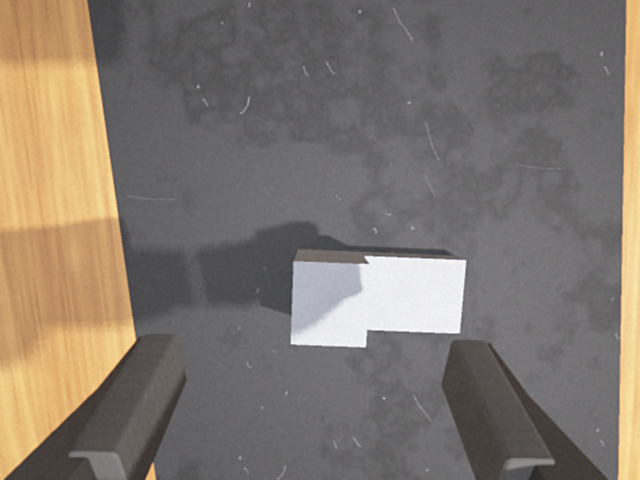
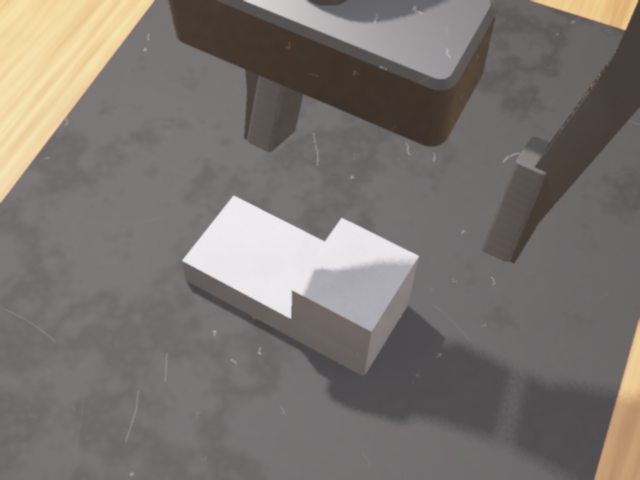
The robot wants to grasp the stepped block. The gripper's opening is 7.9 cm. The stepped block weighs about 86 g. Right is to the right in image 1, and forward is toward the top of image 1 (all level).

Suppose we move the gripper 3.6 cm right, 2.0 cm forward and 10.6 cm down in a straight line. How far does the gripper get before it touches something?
About 9.0 cm
